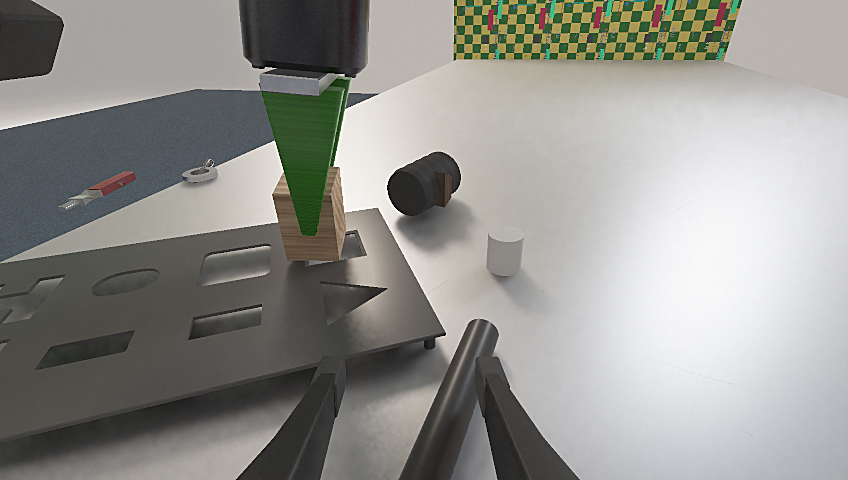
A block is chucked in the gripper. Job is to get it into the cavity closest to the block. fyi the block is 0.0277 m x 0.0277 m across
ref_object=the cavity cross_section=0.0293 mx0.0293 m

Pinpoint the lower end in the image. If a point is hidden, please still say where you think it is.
[318, 244]
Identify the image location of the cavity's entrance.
[333, 246]
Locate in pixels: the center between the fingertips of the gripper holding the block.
[314, 220]
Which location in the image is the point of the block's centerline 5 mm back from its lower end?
[317, 237]
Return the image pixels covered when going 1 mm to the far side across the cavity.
0.8
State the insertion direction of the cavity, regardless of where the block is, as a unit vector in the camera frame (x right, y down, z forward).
[0.02, 0.88, 0.48]
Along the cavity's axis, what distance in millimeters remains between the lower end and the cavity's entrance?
3.7 mm
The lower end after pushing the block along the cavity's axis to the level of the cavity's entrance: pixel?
[319, 250]
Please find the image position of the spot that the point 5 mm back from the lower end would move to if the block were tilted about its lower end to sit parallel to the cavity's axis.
[317, 237]
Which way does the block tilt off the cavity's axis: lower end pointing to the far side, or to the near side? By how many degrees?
far side, 10°
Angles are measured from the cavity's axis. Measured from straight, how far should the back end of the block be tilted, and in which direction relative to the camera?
10°, away from the camera
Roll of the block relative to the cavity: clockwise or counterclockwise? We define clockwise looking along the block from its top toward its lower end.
clockwise
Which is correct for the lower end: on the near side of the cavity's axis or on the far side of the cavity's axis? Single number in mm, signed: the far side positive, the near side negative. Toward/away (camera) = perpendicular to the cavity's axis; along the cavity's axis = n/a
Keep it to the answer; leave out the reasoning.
-1.9
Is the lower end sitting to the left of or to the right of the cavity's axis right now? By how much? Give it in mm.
left, 8.0 mm
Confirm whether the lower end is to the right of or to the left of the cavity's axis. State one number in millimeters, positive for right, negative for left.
-8.0
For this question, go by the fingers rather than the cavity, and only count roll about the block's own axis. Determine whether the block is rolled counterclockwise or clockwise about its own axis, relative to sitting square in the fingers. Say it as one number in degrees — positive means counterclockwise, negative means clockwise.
-4
